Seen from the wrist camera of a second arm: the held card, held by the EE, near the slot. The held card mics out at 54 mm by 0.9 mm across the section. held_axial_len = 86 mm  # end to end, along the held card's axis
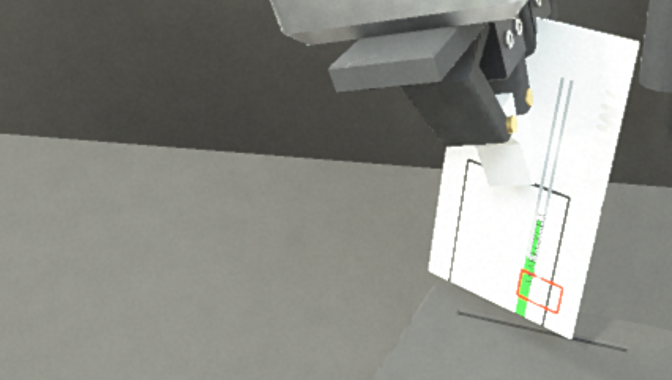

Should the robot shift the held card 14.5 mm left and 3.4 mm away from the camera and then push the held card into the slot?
Not yet. That move goes the wrong way. Swing the held card's top 6° left and 9° toward the camera, pivoting on its leading end. Roll it 20° counterclockwise, as seen from its top. Shift the held card 14.5 mm right and 3.4 mm away from the camera. Then guide it straight in.
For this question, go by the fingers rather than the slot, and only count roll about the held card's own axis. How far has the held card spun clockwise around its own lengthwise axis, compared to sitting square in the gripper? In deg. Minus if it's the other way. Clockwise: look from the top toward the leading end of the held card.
+21
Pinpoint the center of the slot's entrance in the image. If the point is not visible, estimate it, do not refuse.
(540, 329)
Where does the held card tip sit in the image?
(496, 302)
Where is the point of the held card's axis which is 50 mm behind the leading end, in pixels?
(524, 148)
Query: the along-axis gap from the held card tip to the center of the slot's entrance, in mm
11.6 mm
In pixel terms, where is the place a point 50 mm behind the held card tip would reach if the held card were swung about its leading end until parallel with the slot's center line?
(505, 156)
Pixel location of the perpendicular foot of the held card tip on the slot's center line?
(543, 300)
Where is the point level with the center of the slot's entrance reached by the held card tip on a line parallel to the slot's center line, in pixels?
(494, 332)
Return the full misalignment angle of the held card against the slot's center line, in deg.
11°
